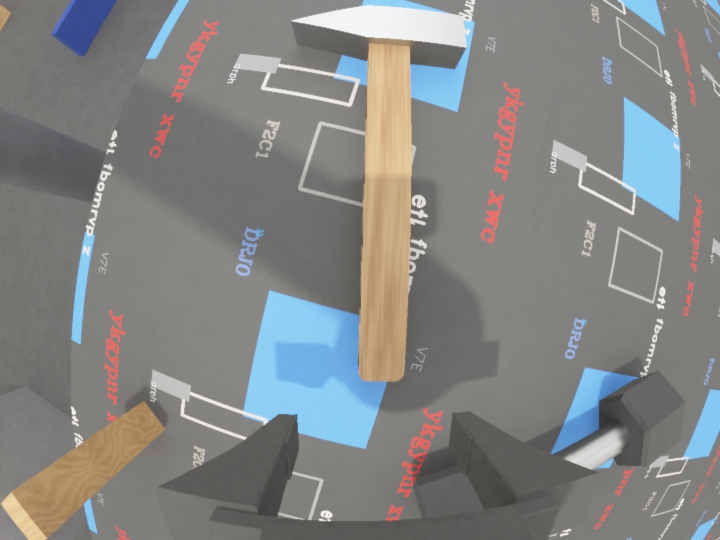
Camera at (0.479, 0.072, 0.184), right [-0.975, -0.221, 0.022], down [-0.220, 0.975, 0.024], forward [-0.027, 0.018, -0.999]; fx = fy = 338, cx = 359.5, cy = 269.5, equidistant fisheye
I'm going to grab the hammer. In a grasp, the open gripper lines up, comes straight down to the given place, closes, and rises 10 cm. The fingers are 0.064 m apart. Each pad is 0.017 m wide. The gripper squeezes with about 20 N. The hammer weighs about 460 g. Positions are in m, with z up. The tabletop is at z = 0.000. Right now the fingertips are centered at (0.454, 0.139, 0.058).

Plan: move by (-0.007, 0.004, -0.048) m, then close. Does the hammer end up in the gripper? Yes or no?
No

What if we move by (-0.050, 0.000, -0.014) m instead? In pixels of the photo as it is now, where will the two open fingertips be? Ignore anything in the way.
(409, 437) and (531, 424)

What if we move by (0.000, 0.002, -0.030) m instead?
(306, 407) and (433, 406)

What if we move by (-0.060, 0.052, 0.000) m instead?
(404, 534) and (521, 516)

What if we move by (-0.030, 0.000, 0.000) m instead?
(368, 445) and (509, 434)
